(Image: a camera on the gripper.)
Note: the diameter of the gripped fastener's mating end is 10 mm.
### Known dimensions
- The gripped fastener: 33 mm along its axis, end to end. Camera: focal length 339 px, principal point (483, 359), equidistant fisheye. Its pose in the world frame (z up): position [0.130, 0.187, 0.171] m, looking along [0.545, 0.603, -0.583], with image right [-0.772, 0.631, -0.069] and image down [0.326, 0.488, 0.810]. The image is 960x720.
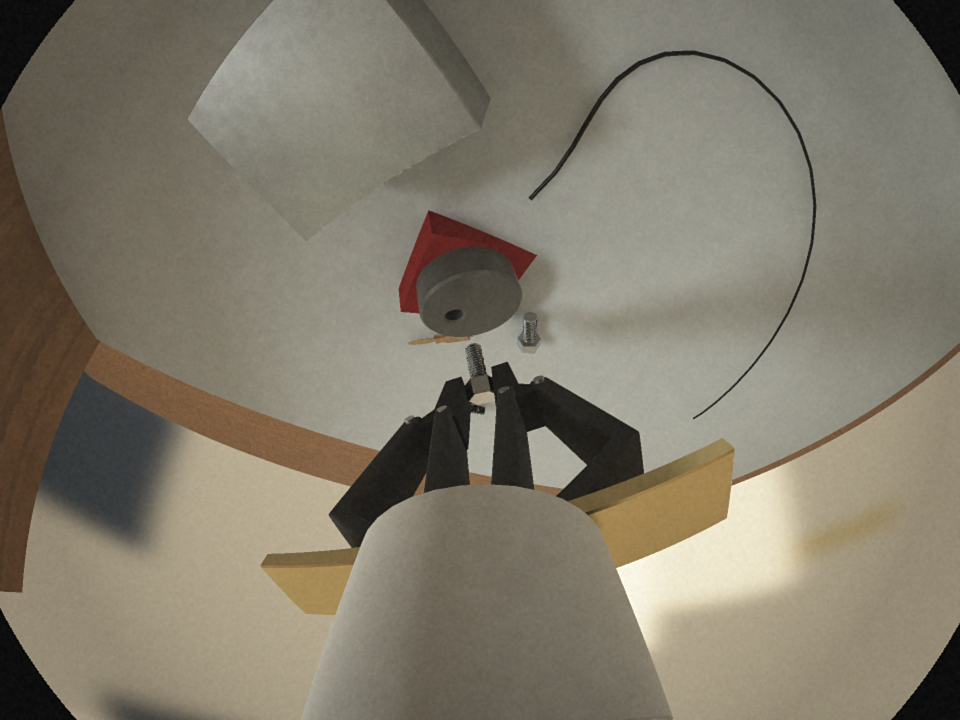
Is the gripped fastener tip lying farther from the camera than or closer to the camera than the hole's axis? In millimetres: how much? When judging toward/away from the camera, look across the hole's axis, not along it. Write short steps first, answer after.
Tip at (472, 347), hole at (454, 316)
Gap along the axis ≈ 21.2 mm
Pushed straight in, it lands at (466, 318)
Its miss has a component of 4.6 px farther from the camera
Scale that way ≈ 0.94 px/mm
Offset = 4.6 / 0.94 = 4.9 mm
=> 4.9 mm farther

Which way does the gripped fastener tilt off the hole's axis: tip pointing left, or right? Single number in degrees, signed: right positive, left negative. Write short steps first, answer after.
Tip at (472, 347)
30 mm back along its center line: (482, 393)
If it were straight, that would be at (484, 394)
The difference has a component of 1.4 px left
At about 1.84 px/mm, that's 1.4 / 1.84 = 0.8 mm
Its back end leans asin(0.8 / 30) = 2° that way, so its tip points right
=> 2

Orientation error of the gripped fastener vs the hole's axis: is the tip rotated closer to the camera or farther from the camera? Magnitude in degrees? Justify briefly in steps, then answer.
If it were straight, the gripped fastener would be seen about 60° from end-on
It's seen about 56° from end-on
Its back end leans 60 - 56 = 4° closer to the camera, so its tip points farther from the camera
=> 4° farther

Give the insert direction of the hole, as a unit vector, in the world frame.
[0.14, -0.28, -0.95]

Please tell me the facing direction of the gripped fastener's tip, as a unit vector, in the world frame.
[0.16, -0.21, -0.97]

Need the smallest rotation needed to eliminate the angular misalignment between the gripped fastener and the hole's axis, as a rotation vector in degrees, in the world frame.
[-4, 1, -1]

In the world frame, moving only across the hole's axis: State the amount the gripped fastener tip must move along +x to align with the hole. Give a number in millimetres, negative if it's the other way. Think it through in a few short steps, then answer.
Move right ≈ -6.5 mm, along [-0.80, 0.53, -0.27]
Move farther from the camera ≈ -4.9 mm, along [0.58, 0.80, -0.15]
x: -6.5 × -0.8 + -4.9 × 0.58 = 2.4 mm
=> 2.4
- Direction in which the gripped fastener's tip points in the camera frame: [-0.19, -0.83, 0.52]
